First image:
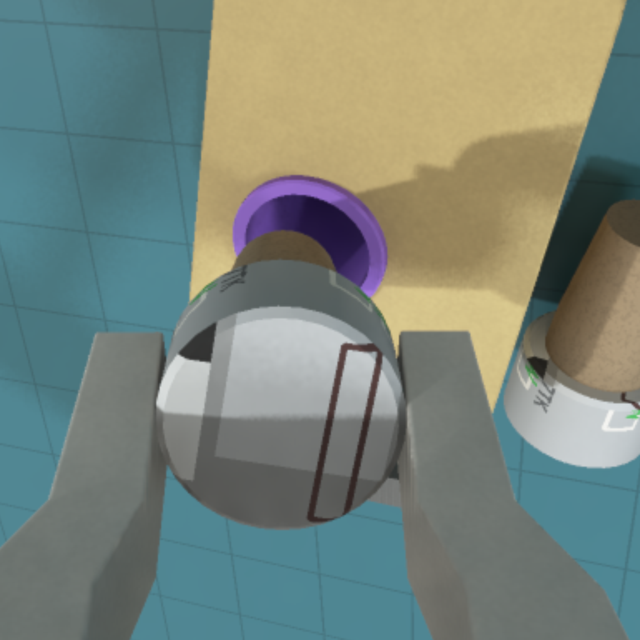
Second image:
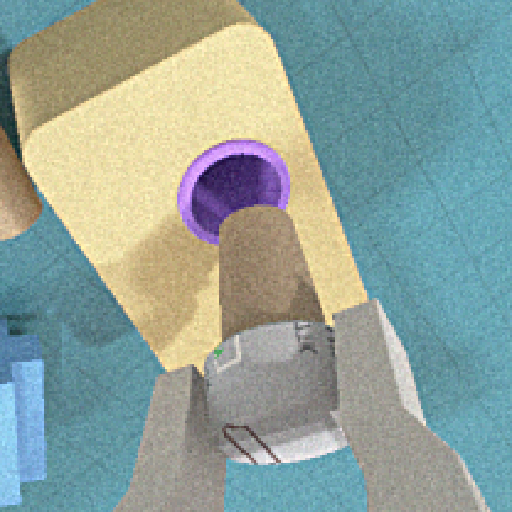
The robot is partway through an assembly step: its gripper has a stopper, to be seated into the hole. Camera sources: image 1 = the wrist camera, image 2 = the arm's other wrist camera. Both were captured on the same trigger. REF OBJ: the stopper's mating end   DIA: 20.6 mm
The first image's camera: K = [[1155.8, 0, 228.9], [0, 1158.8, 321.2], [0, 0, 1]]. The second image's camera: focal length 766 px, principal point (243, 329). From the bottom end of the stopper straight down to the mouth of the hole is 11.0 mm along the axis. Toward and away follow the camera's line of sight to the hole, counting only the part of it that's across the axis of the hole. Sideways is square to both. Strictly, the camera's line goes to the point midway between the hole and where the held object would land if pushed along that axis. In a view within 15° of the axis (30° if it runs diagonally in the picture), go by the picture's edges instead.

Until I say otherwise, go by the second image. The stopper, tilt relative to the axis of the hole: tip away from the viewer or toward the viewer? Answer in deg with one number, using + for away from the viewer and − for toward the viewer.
-16.6

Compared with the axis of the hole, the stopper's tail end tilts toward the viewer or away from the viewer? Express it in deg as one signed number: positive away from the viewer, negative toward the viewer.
16.6

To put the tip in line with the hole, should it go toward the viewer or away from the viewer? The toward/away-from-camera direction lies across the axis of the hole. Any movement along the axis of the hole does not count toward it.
Toward

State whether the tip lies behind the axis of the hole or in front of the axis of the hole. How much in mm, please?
2 mm behind
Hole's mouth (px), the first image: (306, 251)
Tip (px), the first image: (283, 279)
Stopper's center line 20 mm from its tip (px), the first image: (282, 332)
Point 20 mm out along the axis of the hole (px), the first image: (264, 324)
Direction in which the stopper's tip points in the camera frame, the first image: [0.05, -0.39, 0.92]
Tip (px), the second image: (255, 228)
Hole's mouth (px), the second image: (236, 197)
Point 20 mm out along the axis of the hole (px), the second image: (264, 245)
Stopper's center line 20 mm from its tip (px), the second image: (269, 310)
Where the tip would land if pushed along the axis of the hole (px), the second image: (241, 202)
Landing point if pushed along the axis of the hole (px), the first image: (305, 241)

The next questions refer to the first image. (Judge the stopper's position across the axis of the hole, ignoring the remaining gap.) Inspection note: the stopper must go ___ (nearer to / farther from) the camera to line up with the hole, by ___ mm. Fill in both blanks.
Farther from, 2 mm
